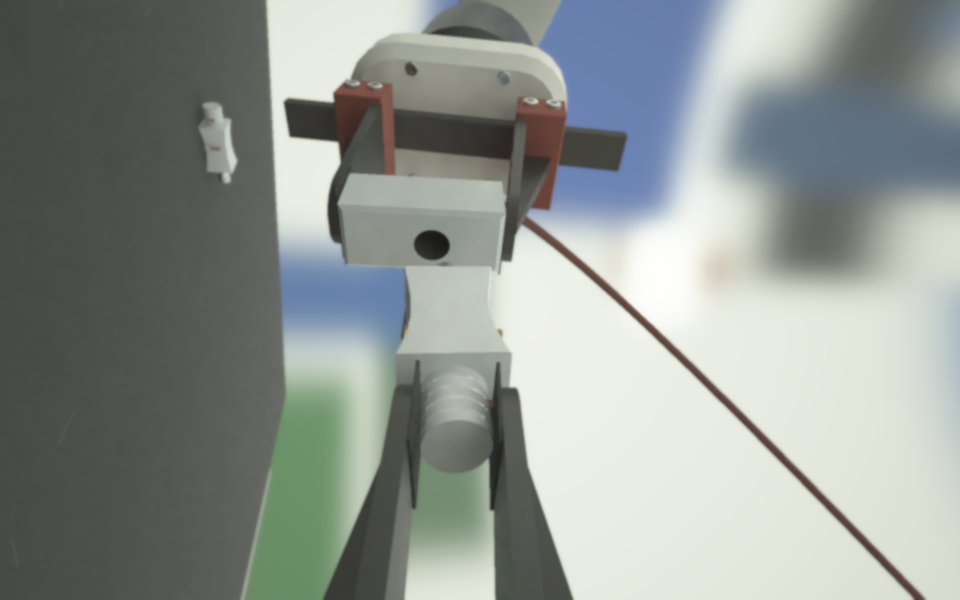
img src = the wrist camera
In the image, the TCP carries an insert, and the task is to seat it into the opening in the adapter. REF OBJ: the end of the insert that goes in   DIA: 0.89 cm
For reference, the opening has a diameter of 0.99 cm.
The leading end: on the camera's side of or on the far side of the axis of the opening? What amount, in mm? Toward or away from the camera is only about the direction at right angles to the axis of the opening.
far side, 4.8 mm

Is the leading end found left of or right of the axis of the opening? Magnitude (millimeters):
right, 4.4 mm

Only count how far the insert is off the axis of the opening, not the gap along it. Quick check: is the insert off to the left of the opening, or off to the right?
It's off to the right.

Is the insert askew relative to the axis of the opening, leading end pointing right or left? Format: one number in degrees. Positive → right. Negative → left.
-2

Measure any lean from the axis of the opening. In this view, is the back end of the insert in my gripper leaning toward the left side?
No

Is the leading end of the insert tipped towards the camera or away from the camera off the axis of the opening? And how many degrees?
away, 10°

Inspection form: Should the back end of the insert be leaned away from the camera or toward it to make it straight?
The back end should be leaned 10° away from the camera.

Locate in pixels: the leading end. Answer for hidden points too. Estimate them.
(446, 276)

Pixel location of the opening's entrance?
(431, 245)

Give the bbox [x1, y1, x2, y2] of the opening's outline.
[413, 229, 450, 260]

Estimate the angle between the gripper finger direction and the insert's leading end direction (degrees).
14°

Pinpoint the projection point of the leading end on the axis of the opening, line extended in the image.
(430, 260)

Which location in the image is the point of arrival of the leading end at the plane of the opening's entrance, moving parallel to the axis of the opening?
(446, 261)
